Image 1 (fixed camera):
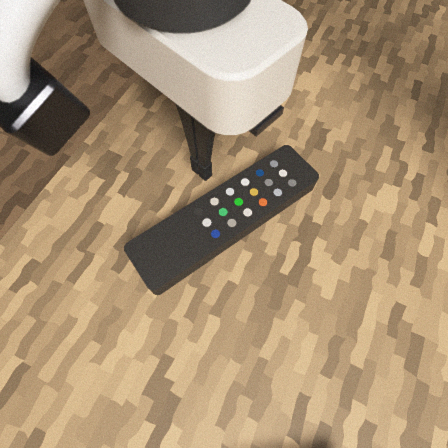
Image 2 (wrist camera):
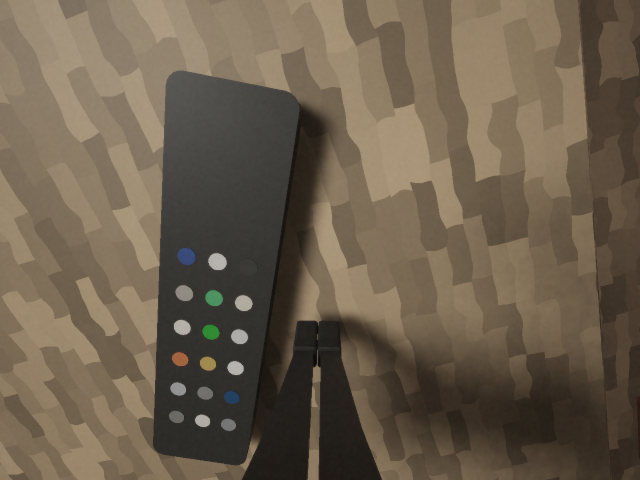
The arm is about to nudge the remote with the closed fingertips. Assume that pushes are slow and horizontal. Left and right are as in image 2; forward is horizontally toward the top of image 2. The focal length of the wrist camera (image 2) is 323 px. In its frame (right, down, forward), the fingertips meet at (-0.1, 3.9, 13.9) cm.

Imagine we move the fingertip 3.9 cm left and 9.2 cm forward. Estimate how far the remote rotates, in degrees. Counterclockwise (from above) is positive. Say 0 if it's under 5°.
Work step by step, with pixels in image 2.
The push goes from (318, 329) to (203, 97).
In image 2, it goes mostly up.
The center of mass is at (220, 296). Projected to the push's height, it's at (216, 301).
The push's line passes right of the center of mass.
Pushing up, right of the center of mass, turns it counterclockwise.
Answer: 19

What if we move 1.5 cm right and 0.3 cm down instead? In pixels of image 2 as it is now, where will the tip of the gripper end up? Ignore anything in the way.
(352, 325)
